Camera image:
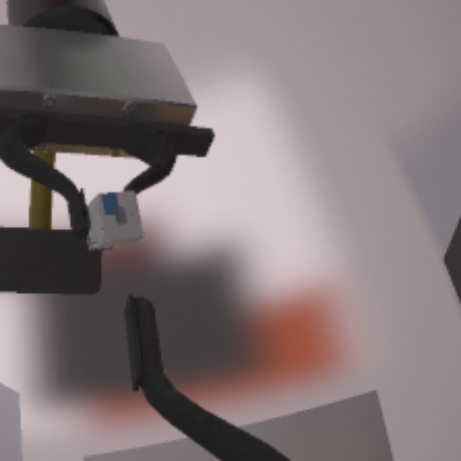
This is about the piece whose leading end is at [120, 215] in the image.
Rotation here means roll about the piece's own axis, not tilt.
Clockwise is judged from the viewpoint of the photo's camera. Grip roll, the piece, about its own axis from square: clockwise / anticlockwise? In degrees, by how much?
anticlockwise, 8°
